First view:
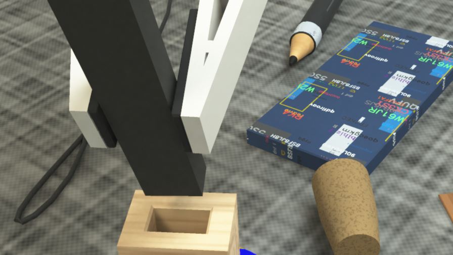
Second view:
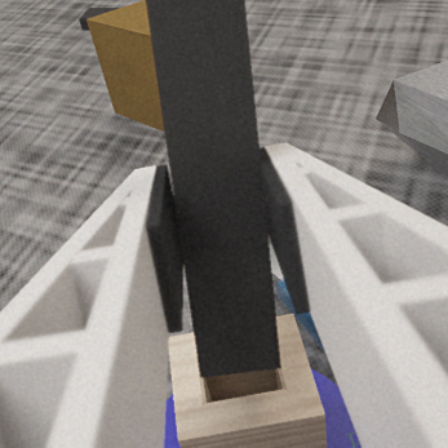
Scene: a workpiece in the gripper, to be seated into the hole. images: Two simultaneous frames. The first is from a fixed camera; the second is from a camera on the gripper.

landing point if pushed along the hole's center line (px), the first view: (179, 211)
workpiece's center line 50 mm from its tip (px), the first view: (127, 65)
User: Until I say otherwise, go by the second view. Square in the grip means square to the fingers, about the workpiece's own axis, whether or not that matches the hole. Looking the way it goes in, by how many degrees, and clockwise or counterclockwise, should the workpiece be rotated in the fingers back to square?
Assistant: It should be rotated 2° clockwise back to square.
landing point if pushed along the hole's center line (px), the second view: (243, 385)
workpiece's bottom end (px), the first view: (176, 182)
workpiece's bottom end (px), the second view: (237, 358)
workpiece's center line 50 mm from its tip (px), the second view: (209, 126)
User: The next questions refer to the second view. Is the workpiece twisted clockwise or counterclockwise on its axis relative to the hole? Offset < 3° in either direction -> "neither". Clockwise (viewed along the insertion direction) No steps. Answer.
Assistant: neither
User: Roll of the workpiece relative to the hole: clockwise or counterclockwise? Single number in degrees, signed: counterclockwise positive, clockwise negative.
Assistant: -1
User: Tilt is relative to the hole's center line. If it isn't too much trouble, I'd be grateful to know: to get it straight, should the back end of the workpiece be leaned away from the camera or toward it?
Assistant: Toward
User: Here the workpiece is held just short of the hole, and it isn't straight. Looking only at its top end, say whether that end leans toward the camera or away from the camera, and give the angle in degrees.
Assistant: Away from the camera, 20°
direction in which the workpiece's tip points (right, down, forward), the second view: [0.14, 0.96, 0.26]
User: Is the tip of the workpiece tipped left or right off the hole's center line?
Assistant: left
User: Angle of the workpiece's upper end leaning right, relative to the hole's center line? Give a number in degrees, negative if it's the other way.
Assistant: 5
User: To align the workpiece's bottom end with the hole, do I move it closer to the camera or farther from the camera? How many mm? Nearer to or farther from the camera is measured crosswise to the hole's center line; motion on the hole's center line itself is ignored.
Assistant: farther, 3 mm
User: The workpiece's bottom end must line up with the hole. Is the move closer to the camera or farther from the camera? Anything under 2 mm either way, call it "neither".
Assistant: farther
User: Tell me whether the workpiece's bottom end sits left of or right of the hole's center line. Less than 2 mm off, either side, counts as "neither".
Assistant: neither
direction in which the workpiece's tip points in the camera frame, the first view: [0.16, 0.57, 0.80]
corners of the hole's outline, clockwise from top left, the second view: (199, 358), (271, 345), (282, 387), (205, 401)
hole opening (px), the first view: (178, 218)
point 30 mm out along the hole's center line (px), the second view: (221, 288)
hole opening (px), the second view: (239, 372)
